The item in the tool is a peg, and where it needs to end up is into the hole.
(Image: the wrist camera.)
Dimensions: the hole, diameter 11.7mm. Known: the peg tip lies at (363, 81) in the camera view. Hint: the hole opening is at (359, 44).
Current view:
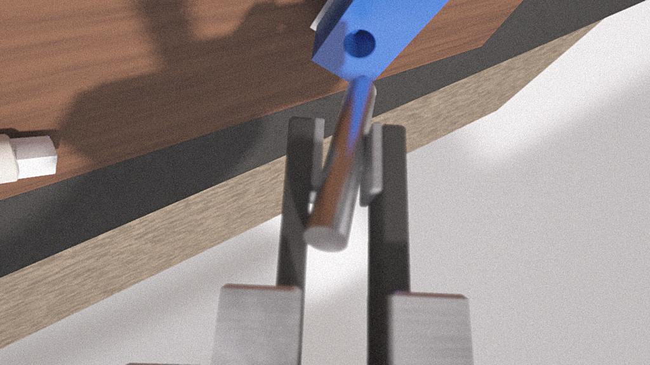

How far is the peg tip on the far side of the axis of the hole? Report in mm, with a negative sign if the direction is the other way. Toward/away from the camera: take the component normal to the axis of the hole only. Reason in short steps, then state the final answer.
Tip at (363, 81), hole at (359, 44)
Gap along the axis ≈ 22.0 mm
Pushed straight in, it lands at (363, 45)
Its miss has a component of 0.7 px away from the camera
Scale that way ≈ 2.42 px/mm
Offset = 0.7 / 2.42 = 0.3 mm
Answer: 0.3
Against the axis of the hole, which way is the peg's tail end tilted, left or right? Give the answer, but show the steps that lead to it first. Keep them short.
Tip at (363, 81)
50 mm back along its center line: (337, 191)
If it were straight, that would be at (362, 204)
The difference has a component of 24.9 px left
At about 4.0 px/mm, that's 24.9 / 4.0 = 6.2 mm
Its tail end leans asin(6.2 / 50) = 7° that way, so its tip points right
Answer: left
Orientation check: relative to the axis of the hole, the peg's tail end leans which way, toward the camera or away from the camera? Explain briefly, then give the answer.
If it were straight, the peg would be seen about 37° from end-on
It's seen about 32° from end-on
Its tail end leans 37 - 32 = 5° toward the camera, so its tip points away from the camera
Answer: toward
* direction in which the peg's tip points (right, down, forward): [0.20, -0.73, 0.66]
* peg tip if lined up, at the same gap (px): (358, 81)
